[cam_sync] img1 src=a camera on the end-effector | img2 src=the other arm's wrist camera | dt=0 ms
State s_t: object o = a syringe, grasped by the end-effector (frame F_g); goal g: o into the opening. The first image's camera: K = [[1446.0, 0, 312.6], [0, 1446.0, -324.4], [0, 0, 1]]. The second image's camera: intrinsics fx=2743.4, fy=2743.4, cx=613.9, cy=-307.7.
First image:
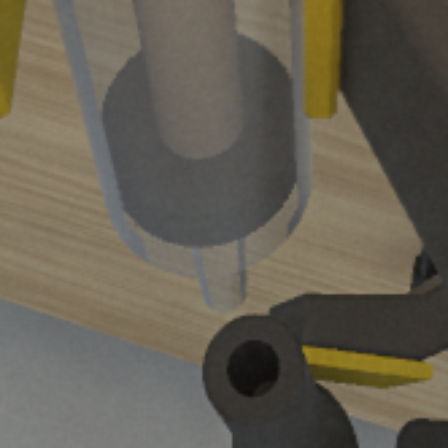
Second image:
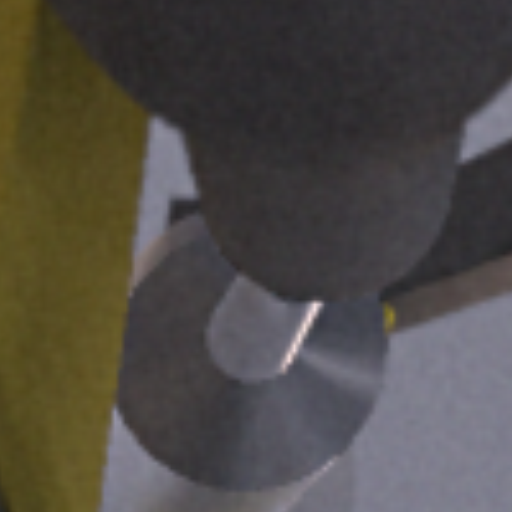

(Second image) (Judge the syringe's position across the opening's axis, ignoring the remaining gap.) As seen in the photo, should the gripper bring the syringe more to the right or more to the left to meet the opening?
It should bring it more to the right.

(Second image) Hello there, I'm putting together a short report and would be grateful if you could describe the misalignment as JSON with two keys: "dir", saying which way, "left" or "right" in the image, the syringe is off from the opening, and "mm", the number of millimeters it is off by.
{"dir": "left", "mm": 1.7}

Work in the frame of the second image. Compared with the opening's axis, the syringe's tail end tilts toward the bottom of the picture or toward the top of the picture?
down

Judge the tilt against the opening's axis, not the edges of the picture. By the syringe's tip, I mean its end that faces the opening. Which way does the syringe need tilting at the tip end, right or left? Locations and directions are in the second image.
Left

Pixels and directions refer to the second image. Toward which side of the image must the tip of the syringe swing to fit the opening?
Left
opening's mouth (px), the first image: [253, 368]
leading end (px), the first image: [224, 289]
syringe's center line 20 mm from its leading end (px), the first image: [211, 197]
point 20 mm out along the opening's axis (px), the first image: [230, 324]
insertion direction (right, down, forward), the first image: [0.08, 0.60, 0.80]
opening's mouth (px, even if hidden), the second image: [325, 174]
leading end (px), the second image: [296, 263]
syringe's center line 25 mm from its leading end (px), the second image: [247, 345]
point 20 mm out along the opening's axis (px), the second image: [327, 244]
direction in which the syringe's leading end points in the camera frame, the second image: [0.23, -0.39, -0.89]
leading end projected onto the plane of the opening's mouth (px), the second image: [287, 173]
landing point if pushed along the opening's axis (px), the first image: [255, 351]

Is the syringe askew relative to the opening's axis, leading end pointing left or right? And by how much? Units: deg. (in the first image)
left, 4°

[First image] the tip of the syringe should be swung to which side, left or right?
right

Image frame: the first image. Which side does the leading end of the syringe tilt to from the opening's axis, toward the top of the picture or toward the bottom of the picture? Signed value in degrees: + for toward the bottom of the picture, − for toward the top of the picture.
7

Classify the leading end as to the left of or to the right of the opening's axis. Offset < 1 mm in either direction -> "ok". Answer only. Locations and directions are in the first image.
ok
